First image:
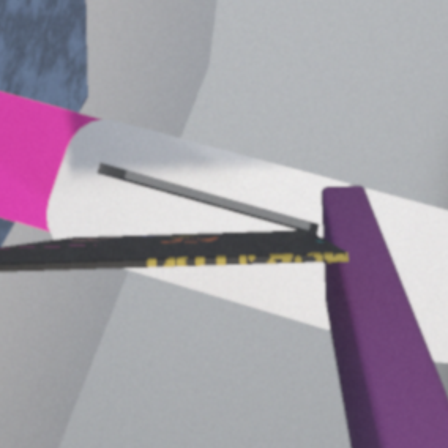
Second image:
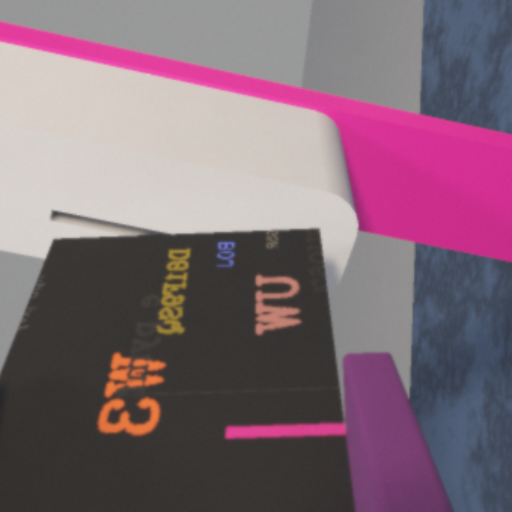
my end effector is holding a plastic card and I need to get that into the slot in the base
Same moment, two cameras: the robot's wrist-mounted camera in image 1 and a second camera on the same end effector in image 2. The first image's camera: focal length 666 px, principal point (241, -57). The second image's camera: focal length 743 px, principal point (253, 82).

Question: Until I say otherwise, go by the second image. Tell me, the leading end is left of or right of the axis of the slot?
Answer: right

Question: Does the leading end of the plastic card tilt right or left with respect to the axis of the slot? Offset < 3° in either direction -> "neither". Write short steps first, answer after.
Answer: Leading end at (186, 234)
50 mm back along its center line: (156, 451)
If it were straight, that would be at (154, 449)
The difference has a component of 2.5 px right
At about 7.07 px/mm, that's 2.5 / 7.07 = 0.4 mm
Its rear end leans asin(0.4 / 50) = 0° that way
Answer: neither

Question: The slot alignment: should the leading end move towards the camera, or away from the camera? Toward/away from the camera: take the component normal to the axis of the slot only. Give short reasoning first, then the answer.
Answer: Leading end at (186, 234), slot at (178, 240)
Gap along the axis ≈ 8.6 mm
Pushed straight in, it lands at (190, 209)
Its miss has a component of 31.9 px towards the camera
Scale that way ≈ 3.82 px/mm
Offset = 31.9 / 3.82 = 8.4 mm
Answer: away

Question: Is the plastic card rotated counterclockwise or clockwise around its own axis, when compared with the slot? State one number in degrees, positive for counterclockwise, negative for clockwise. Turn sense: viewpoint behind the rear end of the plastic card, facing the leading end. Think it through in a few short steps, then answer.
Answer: Across its leading end, its midline runs from (60, 239) to (312, 229)
Matched to the slot, that would run from (60, 209) to (308, 258)
So it's rolled about 16° counterclockwise
Answer: 16
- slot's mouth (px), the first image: (206, 198)
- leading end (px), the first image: (189, 235)
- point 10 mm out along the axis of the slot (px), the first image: (202, 198)
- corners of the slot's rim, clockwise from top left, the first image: (100, 162), (319, 223), (317, 235), (96, 173)
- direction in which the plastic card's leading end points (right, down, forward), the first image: [0.04, 0.37, 0.93]
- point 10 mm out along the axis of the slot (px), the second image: (173, 270)
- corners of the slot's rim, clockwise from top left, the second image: (51, 209), (304, 260), (301, 270), (49, 220)
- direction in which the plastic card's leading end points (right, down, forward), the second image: [0.00, -0.43, 0.90]
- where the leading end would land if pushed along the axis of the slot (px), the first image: (193, 233)
